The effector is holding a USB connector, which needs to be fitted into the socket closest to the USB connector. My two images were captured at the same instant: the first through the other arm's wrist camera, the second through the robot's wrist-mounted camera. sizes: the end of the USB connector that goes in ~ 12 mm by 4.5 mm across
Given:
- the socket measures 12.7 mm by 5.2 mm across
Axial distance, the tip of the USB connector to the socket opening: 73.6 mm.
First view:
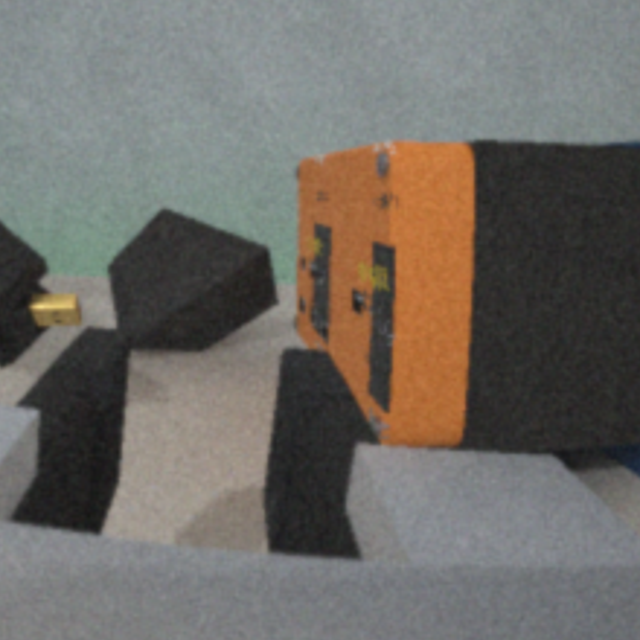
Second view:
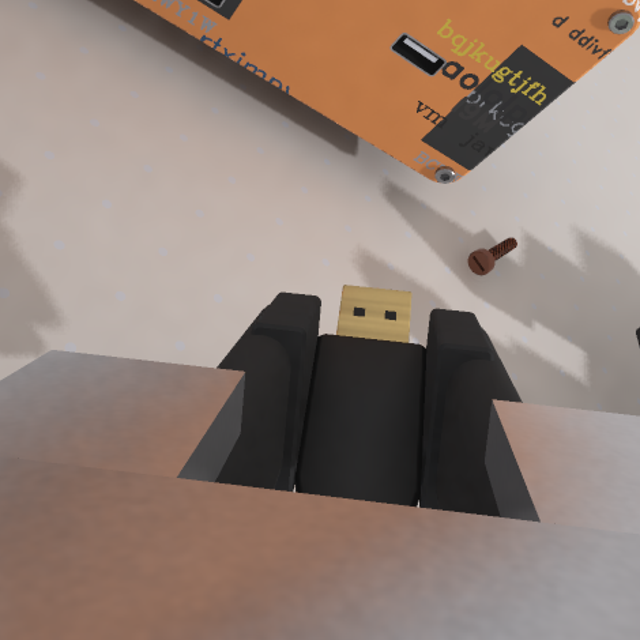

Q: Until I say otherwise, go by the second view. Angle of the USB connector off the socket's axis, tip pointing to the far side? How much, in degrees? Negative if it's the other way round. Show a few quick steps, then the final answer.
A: Tip at (376,295)
30 mm back along its center line: (360,454)
If it were straight, that would be at (360,454)
The difference has a component of 0.0 px to the near side
At about 3.08 px/mm, that's 0.0 / 3.08 = 0.0 mm
Its rear end leans asin(0.0 / 30) = 0° that way
So: 0

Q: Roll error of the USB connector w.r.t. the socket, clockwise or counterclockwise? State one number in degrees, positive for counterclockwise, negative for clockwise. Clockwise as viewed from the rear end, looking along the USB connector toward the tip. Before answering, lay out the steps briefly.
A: Across its tip, its midline runs from (342,291) to (410,298)
Matched to the socket, that would run from (348,280) to (403,309)
So it's rolled about 33° counterclockwise
So: 33

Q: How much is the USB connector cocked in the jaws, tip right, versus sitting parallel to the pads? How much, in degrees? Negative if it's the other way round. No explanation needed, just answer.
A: 0
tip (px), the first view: (78,310)
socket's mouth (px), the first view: (357,301)
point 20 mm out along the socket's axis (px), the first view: (282,302)
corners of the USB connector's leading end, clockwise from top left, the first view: (76,293), (81,311), (80,326), (75,308)
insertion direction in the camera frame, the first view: [1.00, 0.00, -0.02]
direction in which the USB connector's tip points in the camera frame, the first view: [1.00, 0.00, -0.02]
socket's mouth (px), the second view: (418,55)
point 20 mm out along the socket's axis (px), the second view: (414,106)
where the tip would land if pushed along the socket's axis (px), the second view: (401,55)
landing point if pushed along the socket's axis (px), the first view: (354,309)

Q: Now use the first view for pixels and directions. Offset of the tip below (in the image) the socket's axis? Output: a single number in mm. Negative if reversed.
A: 2.2

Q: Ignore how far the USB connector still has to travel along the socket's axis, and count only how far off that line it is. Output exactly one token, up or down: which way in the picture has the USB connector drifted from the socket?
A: down
